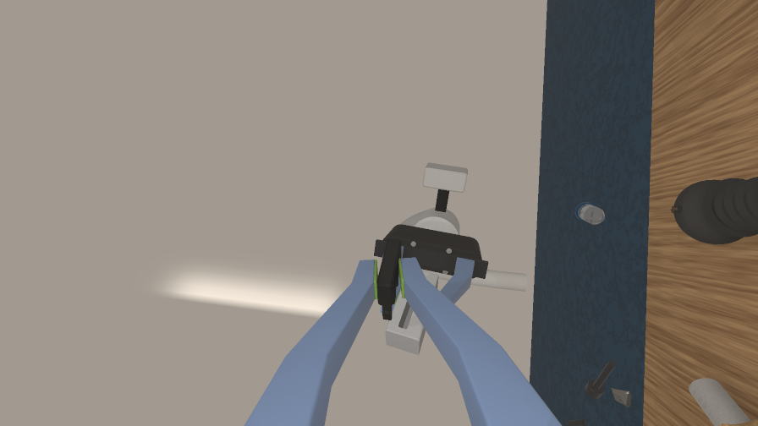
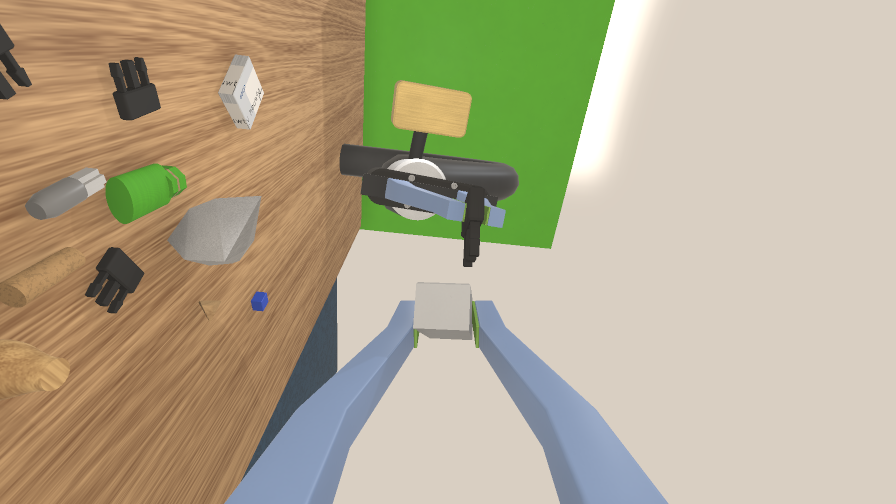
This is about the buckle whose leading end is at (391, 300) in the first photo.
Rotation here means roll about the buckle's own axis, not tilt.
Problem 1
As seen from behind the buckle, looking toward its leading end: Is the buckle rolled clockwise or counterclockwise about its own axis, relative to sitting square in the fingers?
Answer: clockwise
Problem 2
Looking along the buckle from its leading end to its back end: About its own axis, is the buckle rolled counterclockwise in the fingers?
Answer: yes
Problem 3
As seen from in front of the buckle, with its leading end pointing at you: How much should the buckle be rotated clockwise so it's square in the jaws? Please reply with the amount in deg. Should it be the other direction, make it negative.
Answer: +12.4
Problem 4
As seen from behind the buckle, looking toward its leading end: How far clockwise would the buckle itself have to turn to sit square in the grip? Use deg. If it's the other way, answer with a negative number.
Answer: -12.4
